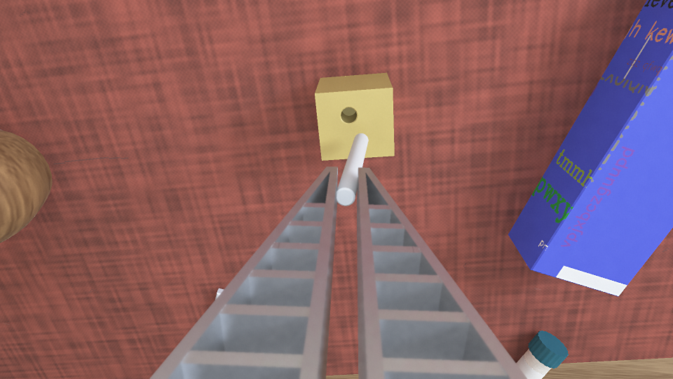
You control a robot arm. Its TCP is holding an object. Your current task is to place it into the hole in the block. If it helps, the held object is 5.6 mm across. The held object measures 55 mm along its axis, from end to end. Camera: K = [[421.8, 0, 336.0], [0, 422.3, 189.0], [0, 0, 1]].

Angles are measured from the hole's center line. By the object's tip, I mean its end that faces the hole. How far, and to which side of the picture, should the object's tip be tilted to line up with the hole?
6° to the left

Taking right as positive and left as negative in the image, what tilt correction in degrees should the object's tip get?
-6°

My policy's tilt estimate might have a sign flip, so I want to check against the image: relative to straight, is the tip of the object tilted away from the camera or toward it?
The tip is tilted away from the camera.

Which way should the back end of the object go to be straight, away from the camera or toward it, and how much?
Away from the camera, 2 degrees.

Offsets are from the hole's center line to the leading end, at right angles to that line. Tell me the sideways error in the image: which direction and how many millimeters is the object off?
Right, 5 mm

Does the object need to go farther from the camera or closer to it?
Closer to the camera, by 8 mm.

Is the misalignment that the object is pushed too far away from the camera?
Yes
